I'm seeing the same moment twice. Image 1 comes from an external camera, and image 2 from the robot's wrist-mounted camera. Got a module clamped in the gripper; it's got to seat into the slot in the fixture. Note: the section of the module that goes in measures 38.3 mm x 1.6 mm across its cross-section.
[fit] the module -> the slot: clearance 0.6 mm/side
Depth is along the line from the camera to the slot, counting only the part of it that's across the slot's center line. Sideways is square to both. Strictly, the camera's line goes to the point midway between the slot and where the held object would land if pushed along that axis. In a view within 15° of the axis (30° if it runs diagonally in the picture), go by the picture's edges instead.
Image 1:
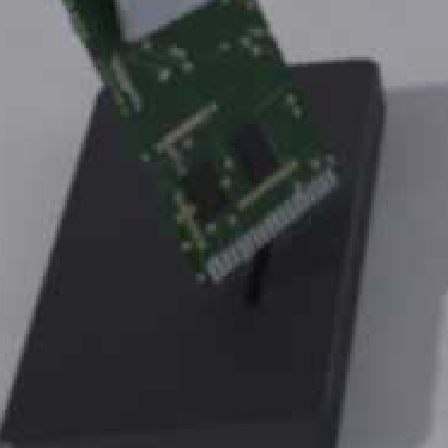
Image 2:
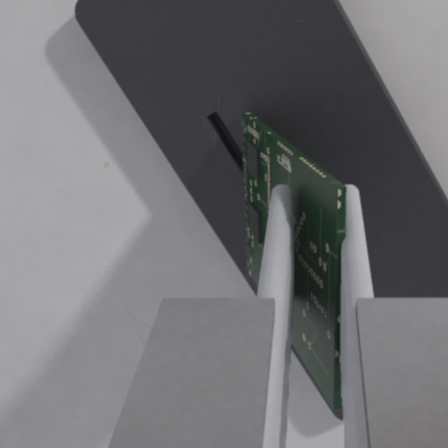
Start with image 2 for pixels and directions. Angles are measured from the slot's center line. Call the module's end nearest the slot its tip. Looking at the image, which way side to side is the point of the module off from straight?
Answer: Left
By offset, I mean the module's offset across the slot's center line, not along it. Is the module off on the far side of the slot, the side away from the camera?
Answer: Yes
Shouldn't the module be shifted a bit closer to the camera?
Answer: Yes
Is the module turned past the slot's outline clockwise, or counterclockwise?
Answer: clockwise
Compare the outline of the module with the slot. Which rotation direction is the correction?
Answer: Counterclockwise
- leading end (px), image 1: (275, 235)
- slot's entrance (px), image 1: (263, 245)
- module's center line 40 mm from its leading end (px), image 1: (177, 32)
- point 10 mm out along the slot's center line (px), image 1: (254, 196)
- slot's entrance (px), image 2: (256, 185)
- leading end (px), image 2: (247, 192)
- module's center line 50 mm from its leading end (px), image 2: (306, 264)
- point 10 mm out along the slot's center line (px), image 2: (250, 196)
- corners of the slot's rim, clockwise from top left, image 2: (206, 116), (216, 110), (303, 250), (293, 256)
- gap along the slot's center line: 1.8 mm
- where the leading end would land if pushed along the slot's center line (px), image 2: (248, 190)
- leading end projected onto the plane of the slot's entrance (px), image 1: (277, 243)
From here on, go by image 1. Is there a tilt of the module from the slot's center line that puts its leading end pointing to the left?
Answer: no
